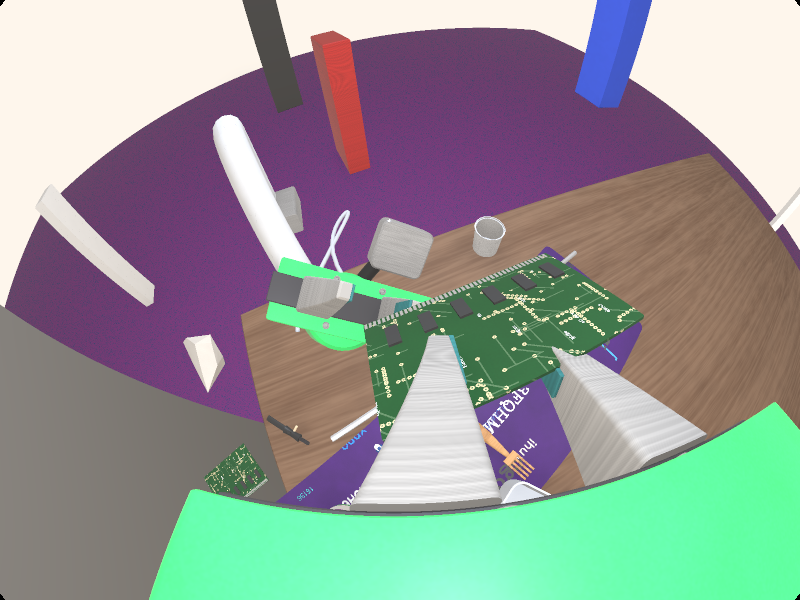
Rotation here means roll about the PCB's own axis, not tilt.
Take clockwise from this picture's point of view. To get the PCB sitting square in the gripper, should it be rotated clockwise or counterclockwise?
Clockwise
